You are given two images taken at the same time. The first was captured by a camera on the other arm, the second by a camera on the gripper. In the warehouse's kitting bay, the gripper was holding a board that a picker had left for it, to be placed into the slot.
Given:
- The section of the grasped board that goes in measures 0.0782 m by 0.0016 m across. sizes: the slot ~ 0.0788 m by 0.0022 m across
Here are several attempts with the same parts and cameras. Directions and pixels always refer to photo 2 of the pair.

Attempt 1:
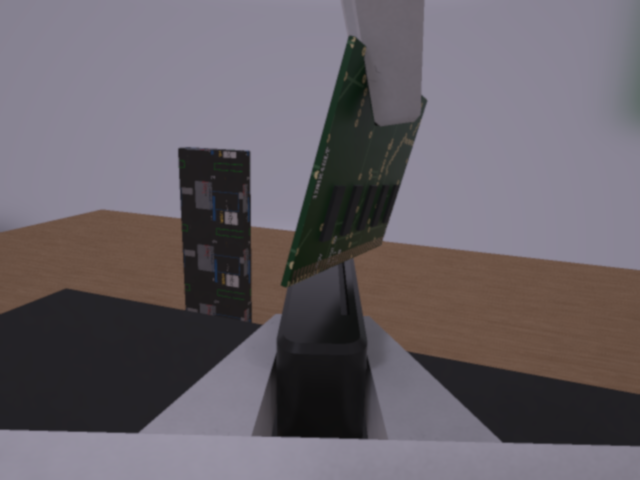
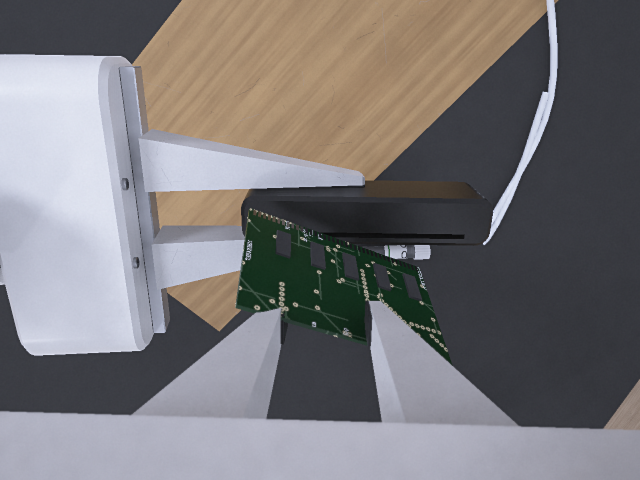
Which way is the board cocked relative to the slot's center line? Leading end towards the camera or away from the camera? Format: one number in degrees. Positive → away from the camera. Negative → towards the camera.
-15
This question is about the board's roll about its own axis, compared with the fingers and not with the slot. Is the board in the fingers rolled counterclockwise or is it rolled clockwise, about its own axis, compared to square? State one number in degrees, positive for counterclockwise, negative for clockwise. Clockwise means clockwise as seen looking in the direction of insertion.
-24
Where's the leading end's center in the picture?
[338, 240]
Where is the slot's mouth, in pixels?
[372, 235]
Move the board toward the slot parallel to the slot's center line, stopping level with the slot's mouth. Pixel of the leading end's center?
[337, 235]

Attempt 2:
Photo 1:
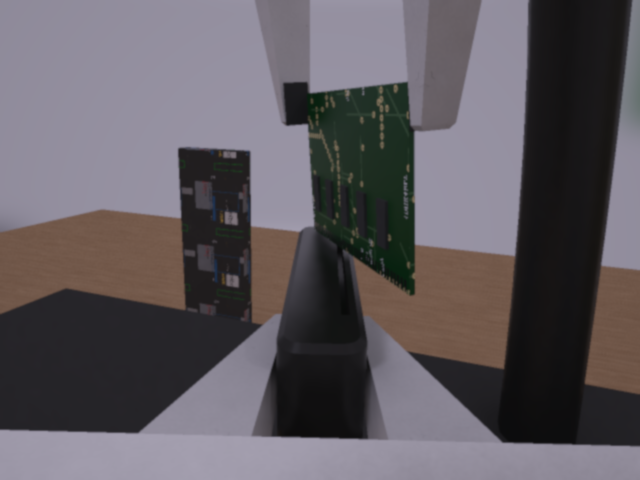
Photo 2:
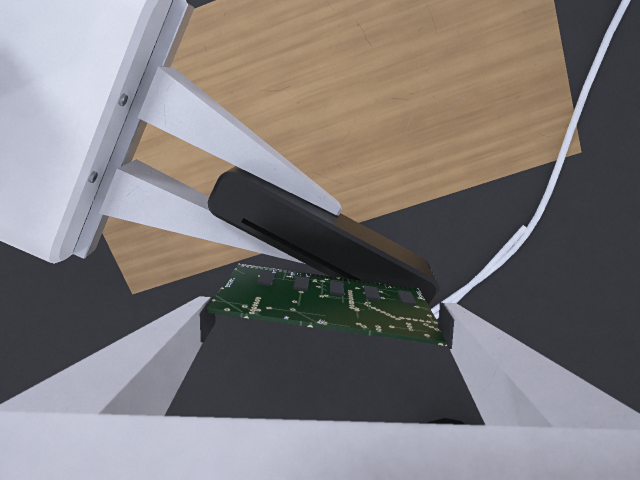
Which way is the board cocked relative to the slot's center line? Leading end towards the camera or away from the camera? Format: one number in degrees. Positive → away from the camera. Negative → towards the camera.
4
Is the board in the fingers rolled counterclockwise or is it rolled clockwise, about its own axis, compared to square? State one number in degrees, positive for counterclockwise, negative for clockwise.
-7
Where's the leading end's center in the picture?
[328, 277]
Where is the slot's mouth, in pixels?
[323, 263]
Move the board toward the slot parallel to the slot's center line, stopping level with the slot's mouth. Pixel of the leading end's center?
[328, 276]

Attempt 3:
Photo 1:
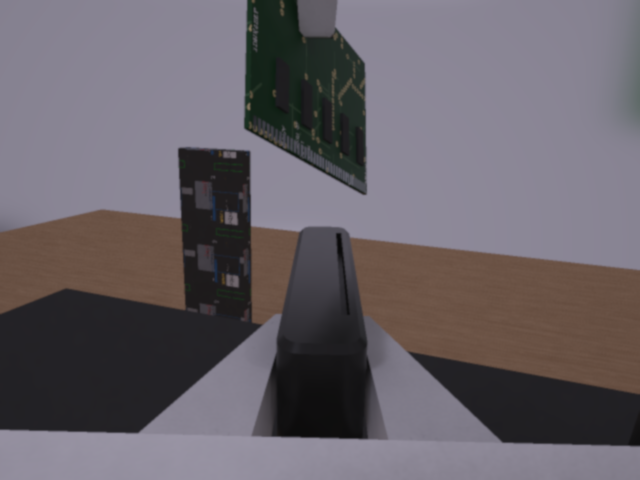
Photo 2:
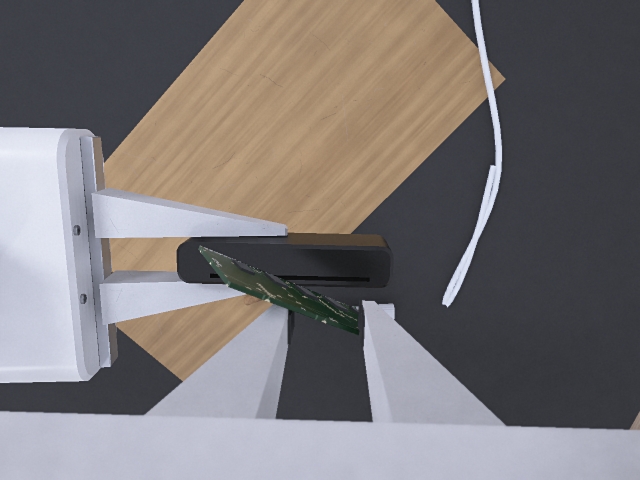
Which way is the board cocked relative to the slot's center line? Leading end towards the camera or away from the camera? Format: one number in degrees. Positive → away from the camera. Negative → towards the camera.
8
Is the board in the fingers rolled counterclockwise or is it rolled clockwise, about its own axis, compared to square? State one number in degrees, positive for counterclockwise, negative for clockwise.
-26
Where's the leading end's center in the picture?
[284, 281]
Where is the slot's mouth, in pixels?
[289, 277]
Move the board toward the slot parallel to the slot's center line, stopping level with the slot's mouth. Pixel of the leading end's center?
[290, 262]
